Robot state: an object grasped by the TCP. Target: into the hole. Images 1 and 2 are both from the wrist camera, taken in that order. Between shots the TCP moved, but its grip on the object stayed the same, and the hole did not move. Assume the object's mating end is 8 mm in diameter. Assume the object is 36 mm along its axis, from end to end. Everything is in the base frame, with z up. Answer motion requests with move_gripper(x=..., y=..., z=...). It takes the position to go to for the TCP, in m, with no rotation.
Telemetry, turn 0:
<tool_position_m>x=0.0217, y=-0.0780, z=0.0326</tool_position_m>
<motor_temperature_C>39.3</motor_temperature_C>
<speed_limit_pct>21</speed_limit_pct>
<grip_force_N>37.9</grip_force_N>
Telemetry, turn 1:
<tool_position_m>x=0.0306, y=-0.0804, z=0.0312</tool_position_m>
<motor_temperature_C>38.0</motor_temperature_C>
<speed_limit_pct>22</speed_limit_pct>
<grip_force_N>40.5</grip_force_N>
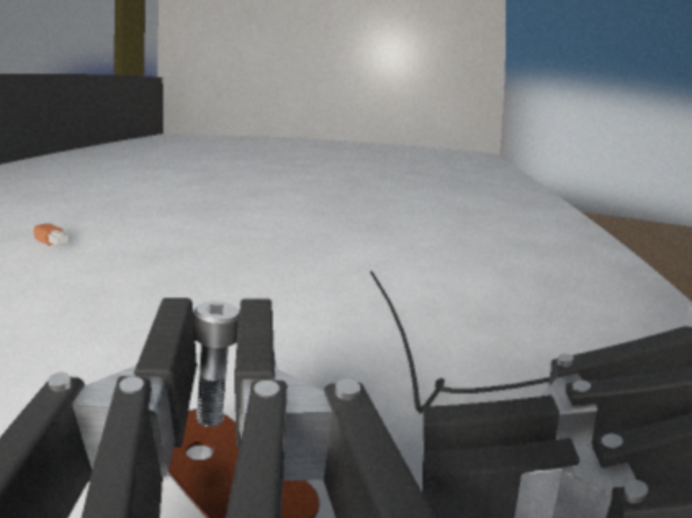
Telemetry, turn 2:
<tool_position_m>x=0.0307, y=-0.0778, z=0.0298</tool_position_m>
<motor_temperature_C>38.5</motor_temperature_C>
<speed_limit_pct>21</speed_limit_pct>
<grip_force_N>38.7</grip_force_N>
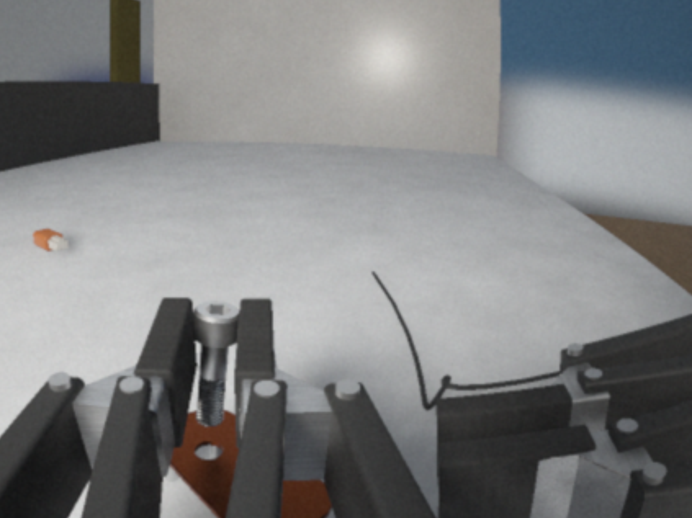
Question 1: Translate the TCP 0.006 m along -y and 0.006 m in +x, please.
move_gripper(x=0.0367, y=-0.0838, z=0.0298)
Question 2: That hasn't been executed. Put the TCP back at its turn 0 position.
move_gripper(x=0.0217, y=-0.0780, z=0.0326)
